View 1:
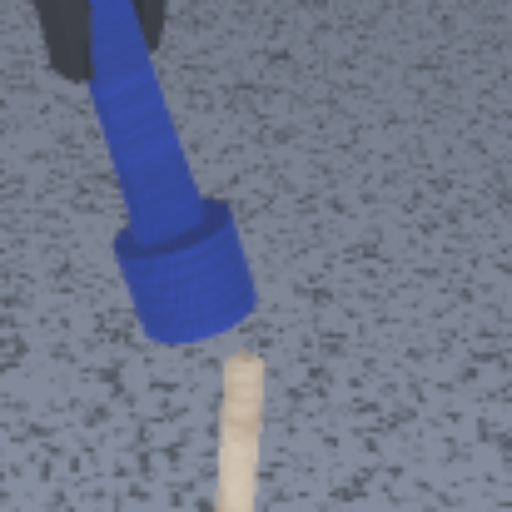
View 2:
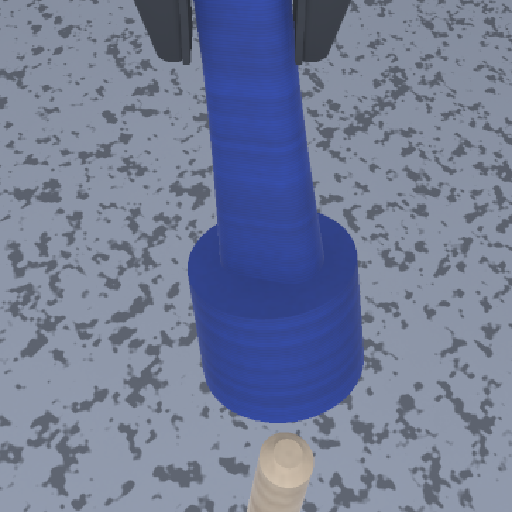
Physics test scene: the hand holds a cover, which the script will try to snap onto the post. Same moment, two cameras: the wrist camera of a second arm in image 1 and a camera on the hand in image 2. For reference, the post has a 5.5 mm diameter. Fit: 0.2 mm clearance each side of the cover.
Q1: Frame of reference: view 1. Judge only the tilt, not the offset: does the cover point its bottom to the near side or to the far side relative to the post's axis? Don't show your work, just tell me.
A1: near side

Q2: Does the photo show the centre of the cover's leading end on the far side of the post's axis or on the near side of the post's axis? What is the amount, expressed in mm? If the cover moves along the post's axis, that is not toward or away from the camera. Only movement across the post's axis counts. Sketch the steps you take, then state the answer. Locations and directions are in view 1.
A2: View 1: bottom at [200, 313], post at [245, 356]
View 2: bottom at [283, 359], post at [288, 453]
Let g be the gap along the axis, d the offset away from view 1's camera, and s the offset to the right in view 1
s ≈ -6.4 mm
In view 1 it looks 5.3 mm out along the axis: 0.86 g + 0.51 d + 0.01 s = 5.3
In view 2 it looks -2.9 mm across the axis (right is positive): 0.55 d + 0.84 s = -2.9
Solving: g = 3.6 mm, d = 4.5 mm
Final answer: far side, 4.5 mm

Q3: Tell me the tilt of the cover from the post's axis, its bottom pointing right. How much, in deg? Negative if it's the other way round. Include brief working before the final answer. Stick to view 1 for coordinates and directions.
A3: Bottom at [200, 313]
30 mm back along its center line: [129, 103]
If it were straight, that would be at [210, 97]
The difference has a component of 80.9 px left
At about 8.15 px/mm, that's 80.9 / 8.15 = 9.9 mm
Its back end leans asin(9.9 / 30) = 19° that way, so its bottom points right
Final answer: 19

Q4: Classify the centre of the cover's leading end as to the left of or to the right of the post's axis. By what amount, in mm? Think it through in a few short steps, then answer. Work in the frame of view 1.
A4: Bottom at [200, 313], post at [245, 356]
Gap along the axis ≈ 3.6 mm
Pushed straight on, it lands at [199, 336]
Its miss has a component of 47.0 px left
Scale that way ≈ 7.33 px/mm
Offset = 47.0 / 7.33 = 6.4 mm
Final answer: left, 6.4 mm

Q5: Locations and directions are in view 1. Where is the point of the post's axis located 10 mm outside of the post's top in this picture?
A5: [250, 290]

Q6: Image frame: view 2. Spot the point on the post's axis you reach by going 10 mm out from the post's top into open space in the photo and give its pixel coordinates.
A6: [301, 403]

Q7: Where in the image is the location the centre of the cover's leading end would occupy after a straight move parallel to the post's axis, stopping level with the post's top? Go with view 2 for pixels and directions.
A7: [279, 377]
